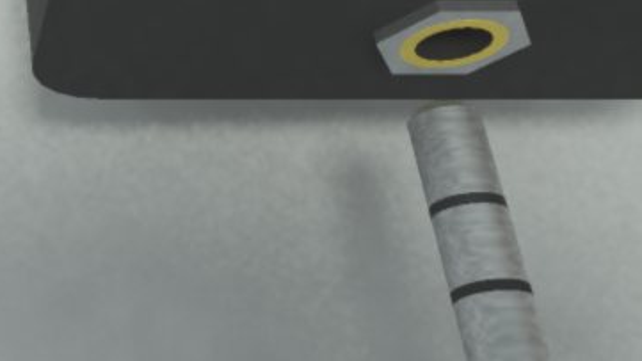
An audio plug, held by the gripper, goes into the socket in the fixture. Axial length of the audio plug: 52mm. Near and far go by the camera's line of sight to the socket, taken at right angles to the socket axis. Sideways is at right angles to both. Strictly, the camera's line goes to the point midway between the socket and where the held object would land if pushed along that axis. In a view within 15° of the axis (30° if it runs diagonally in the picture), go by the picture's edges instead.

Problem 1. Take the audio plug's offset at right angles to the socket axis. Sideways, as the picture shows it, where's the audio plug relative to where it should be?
Too far left
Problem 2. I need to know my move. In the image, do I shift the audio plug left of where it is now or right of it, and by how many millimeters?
Right of it, 2.6 mm
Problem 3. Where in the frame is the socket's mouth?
(453, 44)
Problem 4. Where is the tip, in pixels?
(441, 110)
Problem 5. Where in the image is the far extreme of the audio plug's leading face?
(443, 120)
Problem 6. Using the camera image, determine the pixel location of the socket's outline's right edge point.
(493, 36)
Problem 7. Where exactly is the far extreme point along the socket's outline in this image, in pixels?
(457, 59)
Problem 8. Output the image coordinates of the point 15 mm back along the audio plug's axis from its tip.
(485, 272)
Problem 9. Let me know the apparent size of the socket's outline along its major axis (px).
80
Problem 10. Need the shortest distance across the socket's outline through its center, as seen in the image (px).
32
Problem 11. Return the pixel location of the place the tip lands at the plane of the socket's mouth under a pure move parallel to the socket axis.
(424, 49)
